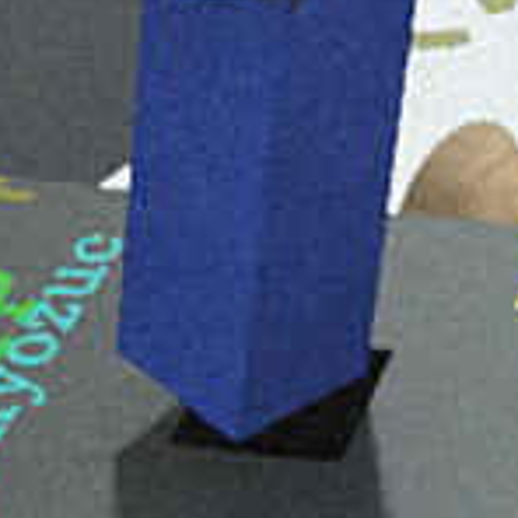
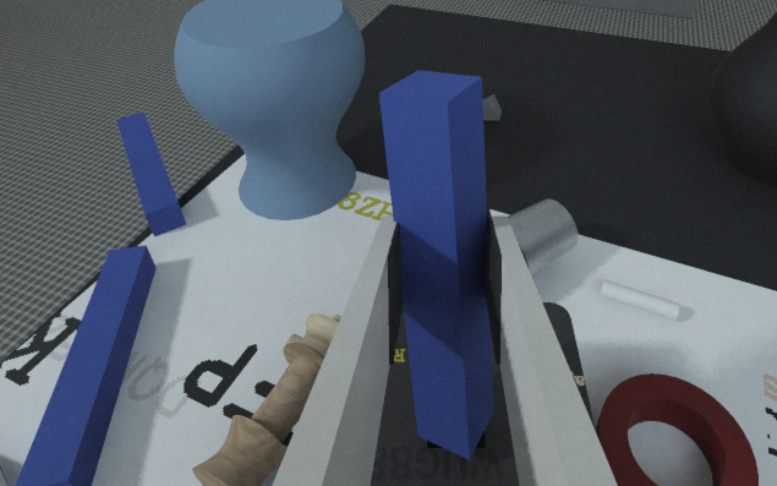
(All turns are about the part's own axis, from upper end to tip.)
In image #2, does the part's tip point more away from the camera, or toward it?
away

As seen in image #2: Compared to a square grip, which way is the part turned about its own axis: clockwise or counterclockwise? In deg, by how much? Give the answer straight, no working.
28° clockwise
